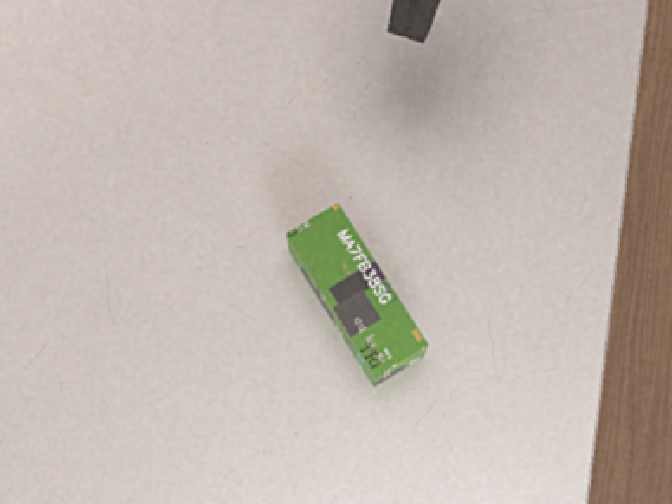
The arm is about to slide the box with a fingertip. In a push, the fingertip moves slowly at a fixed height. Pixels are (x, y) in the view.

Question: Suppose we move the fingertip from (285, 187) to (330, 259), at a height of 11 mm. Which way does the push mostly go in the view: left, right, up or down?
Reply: down

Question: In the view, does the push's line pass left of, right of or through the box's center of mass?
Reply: Through it

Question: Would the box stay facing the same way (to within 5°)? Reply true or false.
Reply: true
